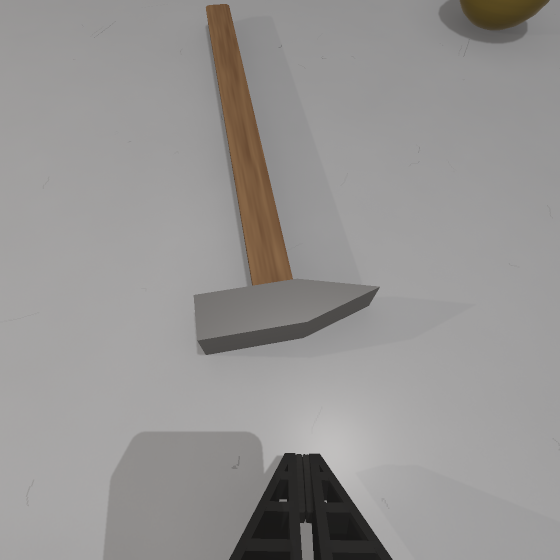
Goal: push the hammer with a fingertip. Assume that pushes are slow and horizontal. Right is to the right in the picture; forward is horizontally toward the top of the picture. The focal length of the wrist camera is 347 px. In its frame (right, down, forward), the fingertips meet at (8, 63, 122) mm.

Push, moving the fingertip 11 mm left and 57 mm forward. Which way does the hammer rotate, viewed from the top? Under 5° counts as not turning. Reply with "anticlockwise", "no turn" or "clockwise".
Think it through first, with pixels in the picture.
The push goes from (301, 459) to (272, 309).
In the picture, it goes mostly up.
The center of mass is at (264, 268). Projected to the push's height, it's at (264, 263).
The push's line passes through the center of mass.
Pushing up, through the center of mass, slides it with almost no turn.
Answer: no turn

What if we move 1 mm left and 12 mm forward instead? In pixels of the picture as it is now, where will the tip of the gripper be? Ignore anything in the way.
(298, 423)
